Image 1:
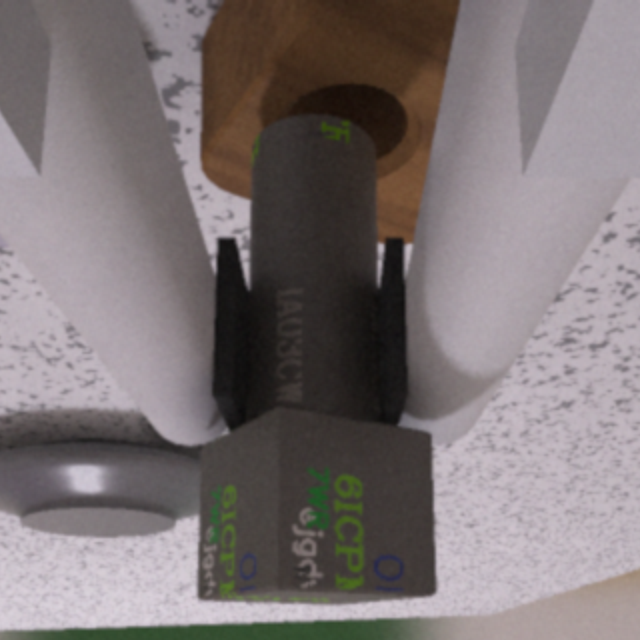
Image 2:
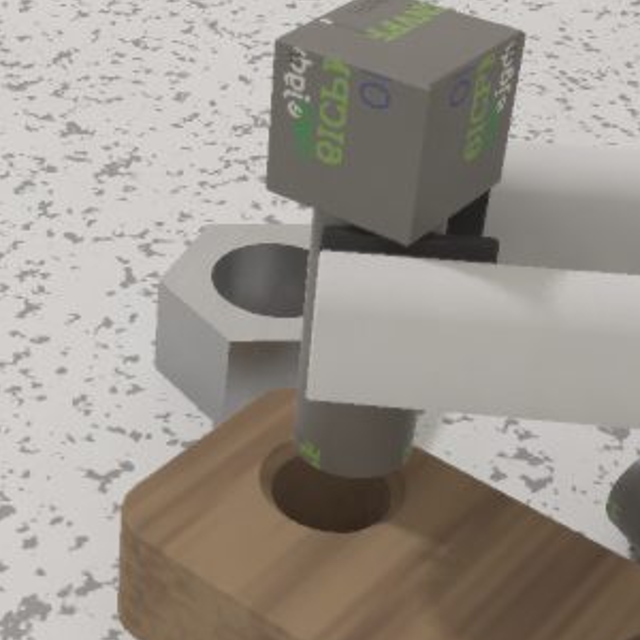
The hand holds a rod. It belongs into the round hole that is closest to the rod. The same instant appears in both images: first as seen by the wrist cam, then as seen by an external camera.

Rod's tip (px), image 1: (314, 156)
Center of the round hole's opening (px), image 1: (347, 139)
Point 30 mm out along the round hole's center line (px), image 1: (355, 319)
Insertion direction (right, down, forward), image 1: [-0.04, -0.97, 0.25]
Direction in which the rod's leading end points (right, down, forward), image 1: [0.00, -0.98, 0.21]
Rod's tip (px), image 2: (352, 440)
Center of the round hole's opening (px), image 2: (332, 482)
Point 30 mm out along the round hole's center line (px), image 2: (358, 322)
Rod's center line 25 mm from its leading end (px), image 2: (369, 302)
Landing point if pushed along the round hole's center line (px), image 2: (348, 462)
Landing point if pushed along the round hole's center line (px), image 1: (313, 129)
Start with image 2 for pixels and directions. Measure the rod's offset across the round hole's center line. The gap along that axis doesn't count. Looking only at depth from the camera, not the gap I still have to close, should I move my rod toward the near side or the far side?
Toward the near side.
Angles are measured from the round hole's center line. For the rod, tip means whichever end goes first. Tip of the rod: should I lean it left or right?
Left.
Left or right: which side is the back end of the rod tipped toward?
Left
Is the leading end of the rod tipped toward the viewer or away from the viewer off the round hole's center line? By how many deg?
2° toward
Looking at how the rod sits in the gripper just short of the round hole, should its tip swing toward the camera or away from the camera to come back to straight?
Its tip should swing 2° away from the camera.
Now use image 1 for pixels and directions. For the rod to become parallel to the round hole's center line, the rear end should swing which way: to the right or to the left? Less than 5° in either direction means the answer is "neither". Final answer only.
neither
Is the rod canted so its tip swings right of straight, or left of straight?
Right
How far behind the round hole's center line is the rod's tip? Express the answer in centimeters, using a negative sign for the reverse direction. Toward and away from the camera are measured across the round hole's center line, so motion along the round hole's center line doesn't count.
-0.24
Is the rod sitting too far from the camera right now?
No
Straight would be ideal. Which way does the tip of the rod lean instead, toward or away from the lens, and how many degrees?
Toward the lens, 2°
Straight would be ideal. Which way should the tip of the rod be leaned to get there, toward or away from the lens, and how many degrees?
Away from the lens, 2°
